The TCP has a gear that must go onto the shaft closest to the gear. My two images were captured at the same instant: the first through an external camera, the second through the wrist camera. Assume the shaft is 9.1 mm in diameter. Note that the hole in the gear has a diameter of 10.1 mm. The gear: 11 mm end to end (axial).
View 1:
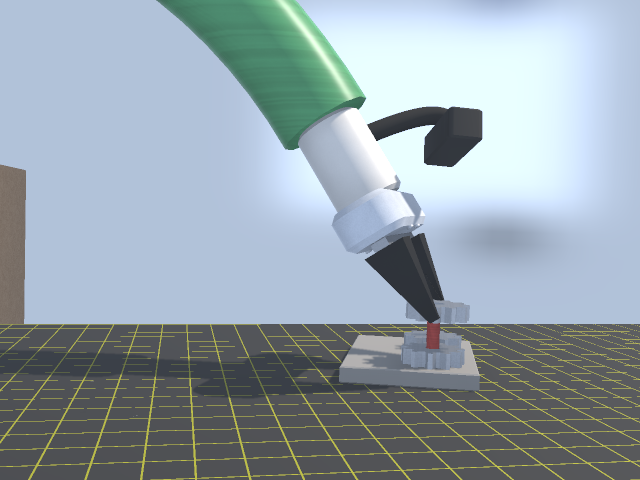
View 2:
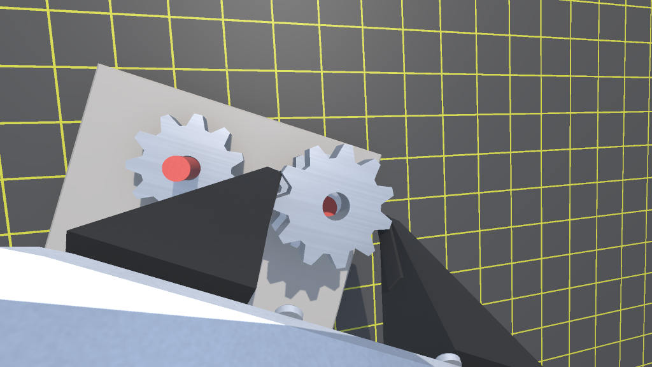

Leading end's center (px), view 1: [436, 318]
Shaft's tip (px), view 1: [433, 321]
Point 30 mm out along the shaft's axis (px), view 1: [435, 279]
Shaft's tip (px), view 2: [325, 207]
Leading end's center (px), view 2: [328, 203]
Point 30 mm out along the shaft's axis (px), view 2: [347, 221]
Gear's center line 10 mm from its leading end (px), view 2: [335, 206]
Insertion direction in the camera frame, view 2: [-0.24, -0.06, 0.97]
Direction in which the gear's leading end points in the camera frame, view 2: [-0.25, -0.04, 0.97]
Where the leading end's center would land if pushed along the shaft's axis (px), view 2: [327, 202]
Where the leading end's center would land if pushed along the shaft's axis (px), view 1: [436, 322]
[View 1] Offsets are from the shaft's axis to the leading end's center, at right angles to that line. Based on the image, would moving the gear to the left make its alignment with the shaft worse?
No
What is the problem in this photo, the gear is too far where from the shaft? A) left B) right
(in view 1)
B
